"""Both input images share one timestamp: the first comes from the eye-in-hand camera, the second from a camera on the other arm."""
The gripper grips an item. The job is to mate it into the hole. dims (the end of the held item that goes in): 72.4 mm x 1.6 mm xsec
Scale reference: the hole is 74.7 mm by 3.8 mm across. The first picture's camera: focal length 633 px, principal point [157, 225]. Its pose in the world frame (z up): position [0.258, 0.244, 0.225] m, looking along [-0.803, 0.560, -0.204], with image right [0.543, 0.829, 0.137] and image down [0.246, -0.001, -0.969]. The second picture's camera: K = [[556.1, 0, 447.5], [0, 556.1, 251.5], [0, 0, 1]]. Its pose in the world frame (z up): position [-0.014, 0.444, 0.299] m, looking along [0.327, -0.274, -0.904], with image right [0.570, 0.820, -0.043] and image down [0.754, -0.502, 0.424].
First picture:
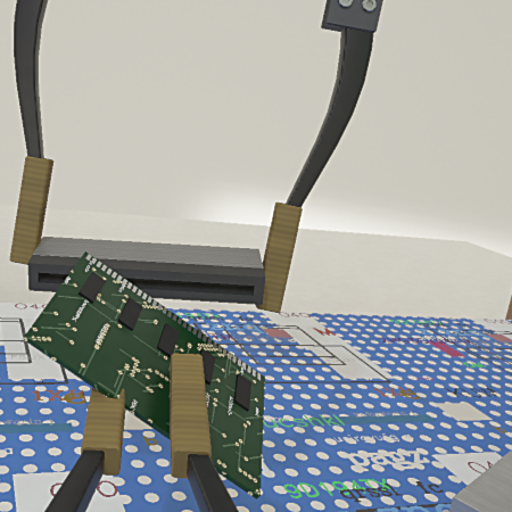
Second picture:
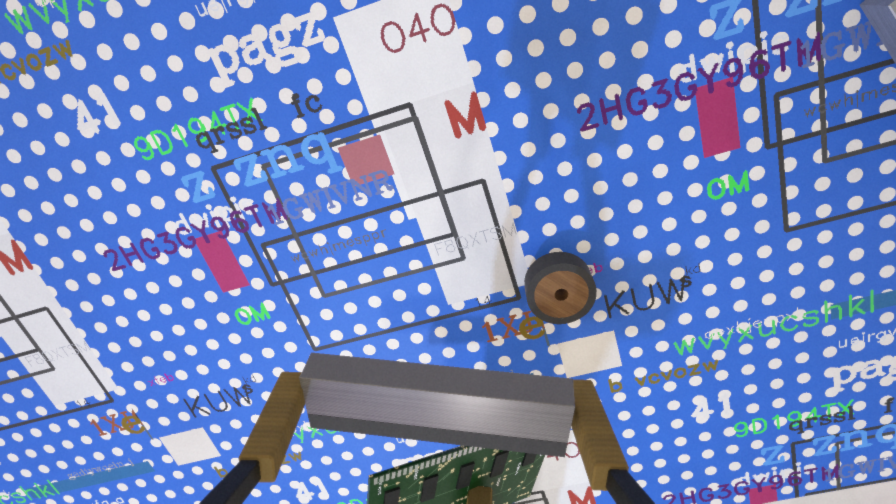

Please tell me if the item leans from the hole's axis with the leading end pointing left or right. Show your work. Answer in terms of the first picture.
Leading end at [175, 316]
50 mm back along its center line: [145, 411]
If it were straight, that would be at [168, 415]
The difference has a component of 24.1 px left
At about 3.92 px/mm, that's 24.1 / 3.92 = 6.1 mm
Its tail end leans asin(6.1 / 50) = 7° that way, so its leading end points right
Answer: right
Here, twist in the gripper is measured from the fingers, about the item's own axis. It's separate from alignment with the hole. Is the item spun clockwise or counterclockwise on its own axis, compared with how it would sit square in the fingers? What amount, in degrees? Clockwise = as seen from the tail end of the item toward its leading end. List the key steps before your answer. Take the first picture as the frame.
Across its leading end, its midline runs from [88, 255] to [260, 375]
Square in the fingers, that would run from [73, 303] to [282, 329]
So it's rolled about 32° clockwise
Answer: clockwise, 32°
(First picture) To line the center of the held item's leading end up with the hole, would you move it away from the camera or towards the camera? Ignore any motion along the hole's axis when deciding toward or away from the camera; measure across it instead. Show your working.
The first picture: leading end at [175, 316], hole at [145, 284]
The second picture: leading end at [470, 444], hole at [437, 428]
Let g be the gap along the axis, d the offset away from the first picture's camera, and s the offset to the right in the first picture
s ≈ 11.1 mm
In the first picture it looks 8.8 mm out along the axis: 0.46 g + 0.89 d - 0.05 s = 8.8
In the second picture it looks 5.5 mm out along the axis: 0.6 g - 0.79 d + 0.09 s = 5.5
Solving: g = 12.7 mm, d = 3.9 mm
Answer: towards
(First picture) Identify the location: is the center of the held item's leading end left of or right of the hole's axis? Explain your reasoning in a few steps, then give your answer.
Leading end at [175, 316], hole at [145, 284]
Gap along the axis ≈ 12.7 mm
Pushed straight in, it lands at [176, 297]
Its miss has a component of 32.2 px right
Scale that way ≈ 2.89 px/mm
Offset = 32.2 / 2.89 = 11.1 mm
Answer: right
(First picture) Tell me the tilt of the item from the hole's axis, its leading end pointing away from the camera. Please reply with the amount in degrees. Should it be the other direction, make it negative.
0
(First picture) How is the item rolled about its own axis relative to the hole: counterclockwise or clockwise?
clockwise
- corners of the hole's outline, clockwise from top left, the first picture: [37, 272], [254, 285], [253, 295], [38, 282]
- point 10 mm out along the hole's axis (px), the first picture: [142, 297]
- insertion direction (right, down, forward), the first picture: [0.06, -0.37, 0.93]
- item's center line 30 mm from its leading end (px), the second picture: [459, 492]
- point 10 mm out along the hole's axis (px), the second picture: [437, 447]
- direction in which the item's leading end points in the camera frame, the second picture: [0.12, -0.80, -0.58]
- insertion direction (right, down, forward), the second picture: [0.00, -0.81, -0.58]
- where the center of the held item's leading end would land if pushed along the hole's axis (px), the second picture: [471, 420]
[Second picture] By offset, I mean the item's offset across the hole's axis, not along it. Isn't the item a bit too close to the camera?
No
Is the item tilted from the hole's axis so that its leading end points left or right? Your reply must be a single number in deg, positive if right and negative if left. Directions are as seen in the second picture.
7
